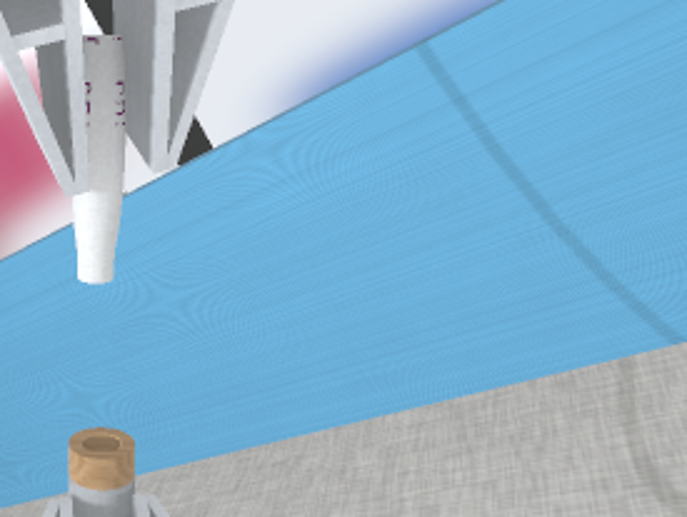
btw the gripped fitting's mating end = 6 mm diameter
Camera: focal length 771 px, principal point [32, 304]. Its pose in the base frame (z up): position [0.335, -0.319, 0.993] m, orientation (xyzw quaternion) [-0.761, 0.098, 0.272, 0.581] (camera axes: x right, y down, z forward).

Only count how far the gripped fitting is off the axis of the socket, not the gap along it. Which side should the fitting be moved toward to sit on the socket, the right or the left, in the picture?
right
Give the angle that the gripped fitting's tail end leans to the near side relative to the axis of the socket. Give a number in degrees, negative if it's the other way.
+1
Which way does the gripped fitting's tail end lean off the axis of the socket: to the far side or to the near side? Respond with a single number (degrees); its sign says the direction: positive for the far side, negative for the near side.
-1
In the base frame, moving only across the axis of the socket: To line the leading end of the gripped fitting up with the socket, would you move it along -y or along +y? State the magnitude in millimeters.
-y, 5 mm
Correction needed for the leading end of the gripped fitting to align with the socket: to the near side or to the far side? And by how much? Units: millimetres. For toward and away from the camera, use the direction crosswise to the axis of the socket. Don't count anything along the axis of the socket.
near side, 5 mm
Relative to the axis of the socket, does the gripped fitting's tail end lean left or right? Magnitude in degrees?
right, 2 deg
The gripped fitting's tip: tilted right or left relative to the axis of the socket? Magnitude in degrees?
left, 2 deg
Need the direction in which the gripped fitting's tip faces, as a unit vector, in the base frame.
[-0.53, 0.02, -0.85]
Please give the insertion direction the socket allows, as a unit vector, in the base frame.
[-0.51, 0.00, -0.86]
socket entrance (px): [101, 442]
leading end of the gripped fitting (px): [95, 278]
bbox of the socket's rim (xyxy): [82, 434, 120, 451]
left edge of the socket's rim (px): [82, 442]
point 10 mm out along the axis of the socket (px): [101, 389]
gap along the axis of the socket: 28 mm
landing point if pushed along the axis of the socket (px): [96, 430]
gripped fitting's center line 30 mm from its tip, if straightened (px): [94, 91]
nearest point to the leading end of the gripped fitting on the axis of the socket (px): [100, 286]
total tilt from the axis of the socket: 2 deg
